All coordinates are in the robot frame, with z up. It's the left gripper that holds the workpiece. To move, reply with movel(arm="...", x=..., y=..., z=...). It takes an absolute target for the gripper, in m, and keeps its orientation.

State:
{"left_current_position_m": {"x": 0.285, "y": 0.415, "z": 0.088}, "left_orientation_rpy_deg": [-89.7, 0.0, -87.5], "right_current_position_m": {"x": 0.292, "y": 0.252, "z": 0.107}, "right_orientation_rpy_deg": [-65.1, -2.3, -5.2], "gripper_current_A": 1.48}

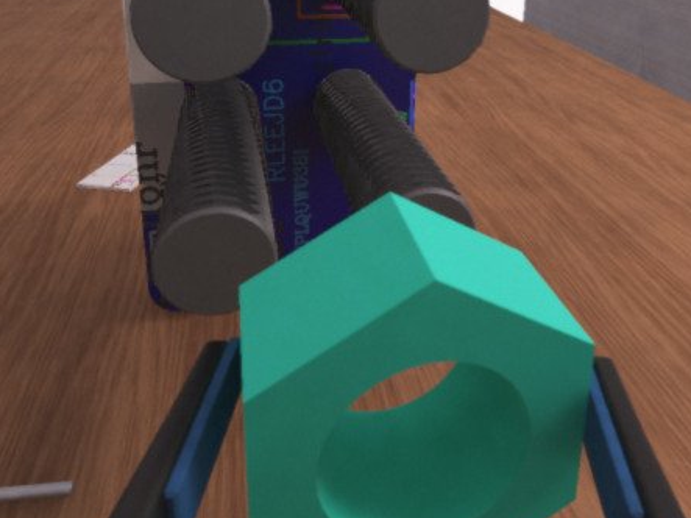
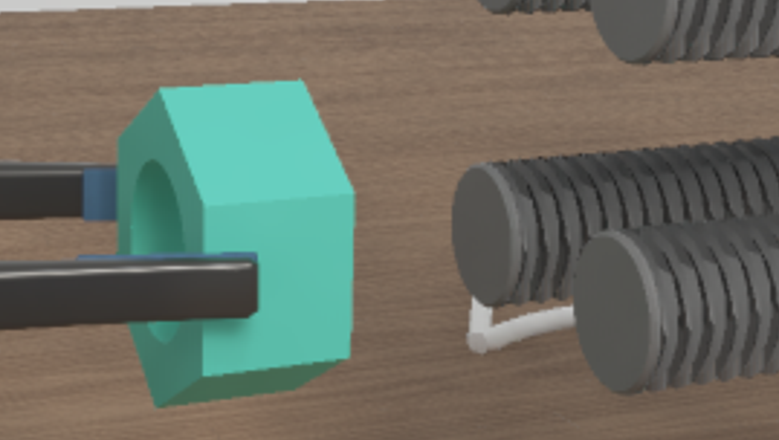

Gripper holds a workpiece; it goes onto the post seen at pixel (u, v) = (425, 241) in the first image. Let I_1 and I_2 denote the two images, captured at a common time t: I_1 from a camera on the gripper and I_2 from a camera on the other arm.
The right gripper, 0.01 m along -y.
movel(arm="right", x=0.292, y=0.242, z=0.107)
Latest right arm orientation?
[-65.1, -2.3, -5.2]
